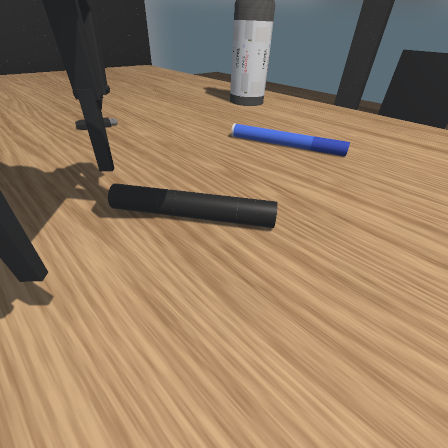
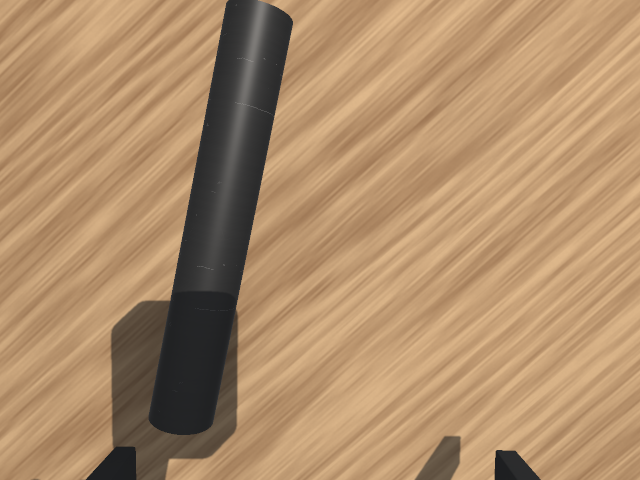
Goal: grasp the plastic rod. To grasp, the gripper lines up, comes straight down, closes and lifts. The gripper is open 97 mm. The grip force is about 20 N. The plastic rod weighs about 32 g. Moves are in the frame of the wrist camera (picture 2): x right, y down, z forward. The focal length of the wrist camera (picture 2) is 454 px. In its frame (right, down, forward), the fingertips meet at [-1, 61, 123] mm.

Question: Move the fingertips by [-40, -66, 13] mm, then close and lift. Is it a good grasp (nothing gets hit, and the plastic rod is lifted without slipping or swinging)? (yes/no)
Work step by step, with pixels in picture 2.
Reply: Open fingertips: [19, 222] and [343, 226]
Their height above the table: 8 mm
Way in: clear.
The fingers overlap it by 12 mm from their tips.
Width at the pads: 20 mm
Once gripped, the pads press on it about 5° from head-on.
Weight: about 32 g
Center of mass: [219, 223], 1 mm horizontally from the middle of where it's gripped
The pads can hold that.
Answer: yes

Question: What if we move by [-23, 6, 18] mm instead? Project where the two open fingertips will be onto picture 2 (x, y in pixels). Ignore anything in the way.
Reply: [85, 456] and [399, 459]

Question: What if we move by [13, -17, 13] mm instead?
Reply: [195, 386] and [521, 389]
